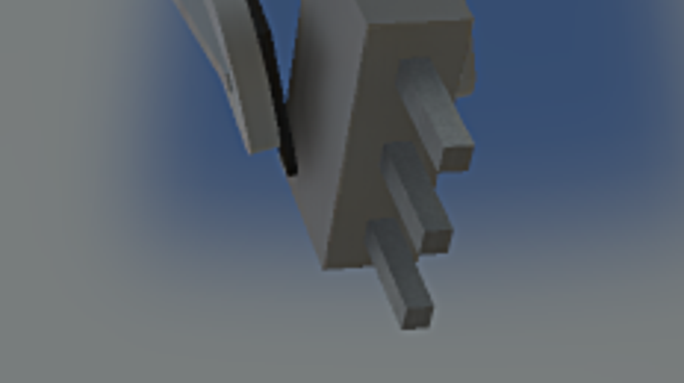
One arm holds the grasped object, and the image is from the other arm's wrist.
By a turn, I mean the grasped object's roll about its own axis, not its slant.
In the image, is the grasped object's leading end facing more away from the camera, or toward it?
toward

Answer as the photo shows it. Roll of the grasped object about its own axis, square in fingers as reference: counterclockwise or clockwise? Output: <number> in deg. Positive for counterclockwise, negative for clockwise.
-16

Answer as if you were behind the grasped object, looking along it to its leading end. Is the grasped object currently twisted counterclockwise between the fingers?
yes

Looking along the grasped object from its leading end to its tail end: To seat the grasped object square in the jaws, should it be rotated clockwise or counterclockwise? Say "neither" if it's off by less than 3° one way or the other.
counterclockwise

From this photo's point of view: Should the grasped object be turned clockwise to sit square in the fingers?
no
